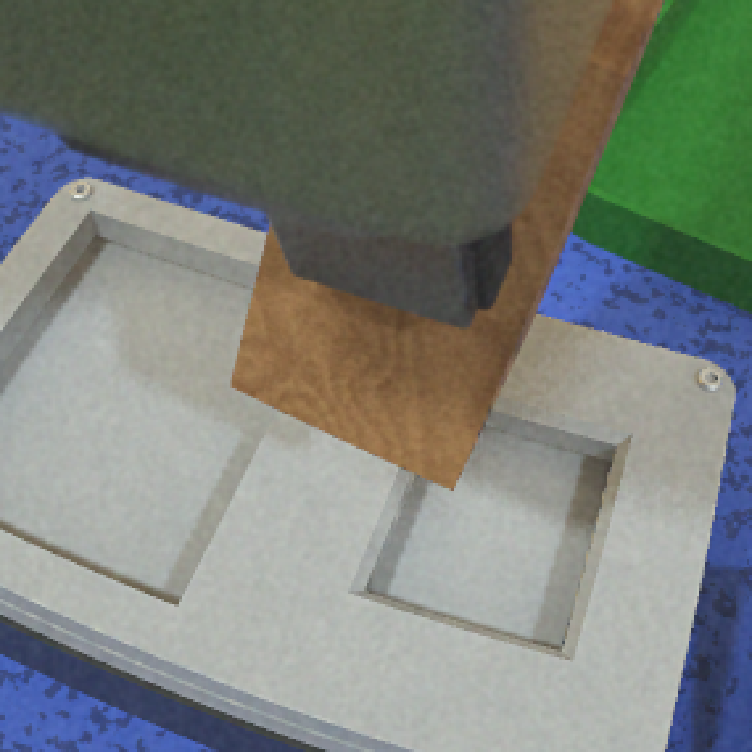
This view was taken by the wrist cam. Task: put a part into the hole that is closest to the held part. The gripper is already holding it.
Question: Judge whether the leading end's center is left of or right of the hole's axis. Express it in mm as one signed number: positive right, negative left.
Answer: -19

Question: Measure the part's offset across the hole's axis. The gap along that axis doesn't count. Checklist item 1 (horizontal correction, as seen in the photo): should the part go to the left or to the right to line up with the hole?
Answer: Right

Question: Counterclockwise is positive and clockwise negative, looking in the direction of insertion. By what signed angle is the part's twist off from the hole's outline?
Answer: -3°

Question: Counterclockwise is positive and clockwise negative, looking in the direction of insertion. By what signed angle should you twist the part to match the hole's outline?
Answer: +3°

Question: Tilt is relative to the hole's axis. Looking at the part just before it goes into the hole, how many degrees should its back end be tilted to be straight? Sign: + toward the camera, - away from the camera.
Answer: +17°

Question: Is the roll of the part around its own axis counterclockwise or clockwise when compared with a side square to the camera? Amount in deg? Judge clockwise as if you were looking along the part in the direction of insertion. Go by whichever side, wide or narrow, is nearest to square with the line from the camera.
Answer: Clockwise, 8°

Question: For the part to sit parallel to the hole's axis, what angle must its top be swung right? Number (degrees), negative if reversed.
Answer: -11

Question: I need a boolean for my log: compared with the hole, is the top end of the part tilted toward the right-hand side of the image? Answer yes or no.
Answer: yes
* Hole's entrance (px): [499, 510]
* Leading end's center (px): [391, 360]
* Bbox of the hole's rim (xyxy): [364, 388, 619, 646]
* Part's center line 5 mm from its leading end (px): [401, 333]
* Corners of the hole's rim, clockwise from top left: [443, 388], [619, 439], [563, 646], [364, 586]
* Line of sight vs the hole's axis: 29°
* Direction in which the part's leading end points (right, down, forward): [-0.31, 0.86, 0.41]
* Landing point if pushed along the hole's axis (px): [383, 500]
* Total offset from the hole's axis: 19 mm
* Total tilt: 20°
